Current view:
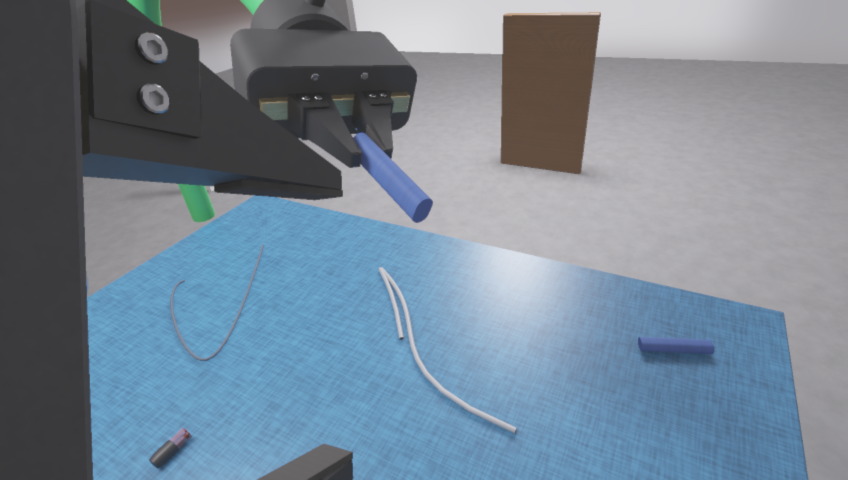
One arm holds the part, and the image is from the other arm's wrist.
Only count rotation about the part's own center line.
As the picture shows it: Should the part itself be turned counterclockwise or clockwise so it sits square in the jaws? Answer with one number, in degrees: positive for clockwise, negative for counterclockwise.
-13
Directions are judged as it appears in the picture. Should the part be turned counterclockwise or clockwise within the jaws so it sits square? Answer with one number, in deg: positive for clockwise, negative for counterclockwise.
-13
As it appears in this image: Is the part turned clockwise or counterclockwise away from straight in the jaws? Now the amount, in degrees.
13° clockwise
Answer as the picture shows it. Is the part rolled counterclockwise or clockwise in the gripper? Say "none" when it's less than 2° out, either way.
clockwise
